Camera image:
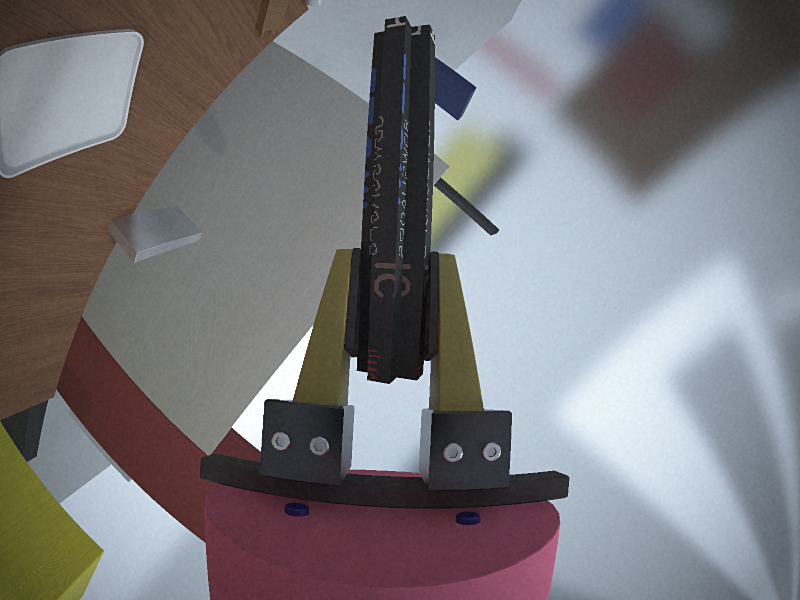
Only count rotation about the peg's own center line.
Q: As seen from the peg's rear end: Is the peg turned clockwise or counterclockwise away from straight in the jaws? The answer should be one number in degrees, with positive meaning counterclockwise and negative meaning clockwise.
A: +19.0
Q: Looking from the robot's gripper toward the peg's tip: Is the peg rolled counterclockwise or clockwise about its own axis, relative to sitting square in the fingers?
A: counterclockwise
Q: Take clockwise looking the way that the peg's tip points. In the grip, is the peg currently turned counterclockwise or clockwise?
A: counterclockwise
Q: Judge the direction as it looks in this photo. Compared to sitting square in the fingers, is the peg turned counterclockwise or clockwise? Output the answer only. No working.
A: counterclockwise
